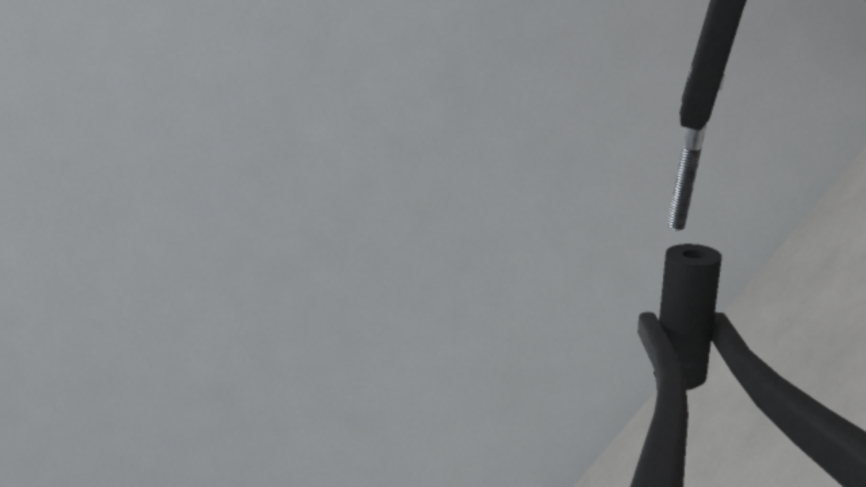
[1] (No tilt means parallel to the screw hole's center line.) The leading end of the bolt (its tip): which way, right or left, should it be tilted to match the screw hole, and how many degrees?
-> Right, 5°

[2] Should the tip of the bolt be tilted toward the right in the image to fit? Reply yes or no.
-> yes

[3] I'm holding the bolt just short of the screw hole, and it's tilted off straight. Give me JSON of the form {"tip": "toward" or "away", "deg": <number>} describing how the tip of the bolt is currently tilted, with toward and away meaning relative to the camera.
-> {"tip": "away", "deg": 7}

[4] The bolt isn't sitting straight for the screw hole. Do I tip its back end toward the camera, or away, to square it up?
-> Away

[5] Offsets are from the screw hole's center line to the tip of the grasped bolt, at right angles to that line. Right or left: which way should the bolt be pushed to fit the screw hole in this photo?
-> It should be pushed to the right.
